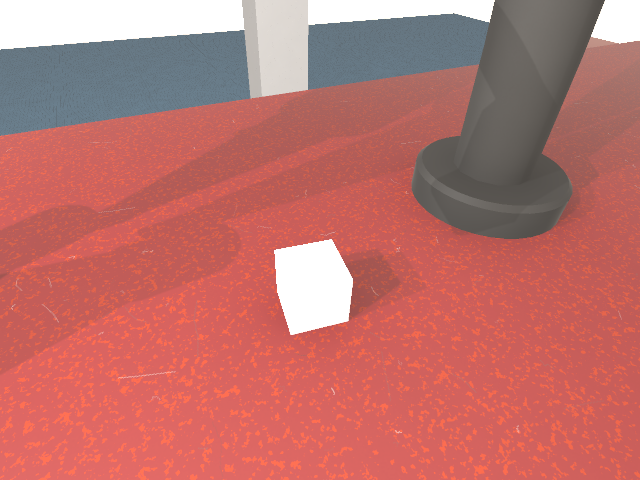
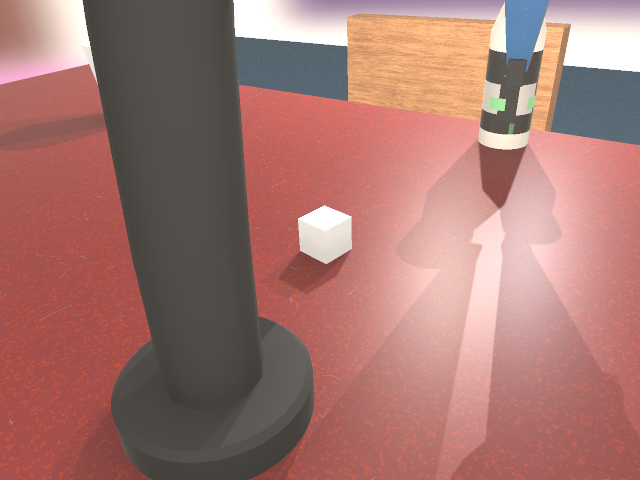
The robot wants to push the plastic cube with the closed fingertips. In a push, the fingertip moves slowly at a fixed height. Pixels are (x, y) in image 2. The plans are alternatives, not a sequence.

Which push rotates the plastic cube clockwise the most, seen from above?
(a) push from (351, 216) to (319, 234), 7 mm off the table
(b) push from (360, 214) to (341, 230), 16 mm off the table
(b)

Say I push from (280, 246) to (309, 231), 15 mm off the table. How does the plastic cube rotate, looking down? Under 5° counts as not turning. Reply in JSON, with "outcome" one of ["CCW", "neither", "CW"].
{"outcome": "CW"}

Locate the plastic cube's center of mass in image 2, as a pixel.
(325, 234)

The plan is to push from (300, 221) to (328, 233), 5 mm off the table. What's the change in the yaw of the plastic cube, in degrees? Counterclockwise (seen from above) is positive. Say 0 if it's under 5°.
-29

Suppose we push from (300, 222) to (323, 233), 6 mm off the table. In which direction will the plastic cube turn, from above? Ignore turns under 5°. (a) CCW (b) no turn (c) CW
c

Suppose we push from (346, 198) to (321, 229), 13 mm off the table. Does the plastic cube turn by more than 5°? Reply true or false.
true

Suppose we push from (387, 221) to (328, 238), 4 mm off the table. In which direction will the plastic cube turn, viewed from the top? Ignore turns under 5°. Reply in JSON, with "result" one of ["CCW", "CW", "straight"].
{"result": "CCW"}

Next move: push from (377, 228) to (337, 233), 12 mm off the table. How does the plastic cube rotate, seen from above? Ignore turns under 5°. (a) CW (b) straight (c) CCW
a
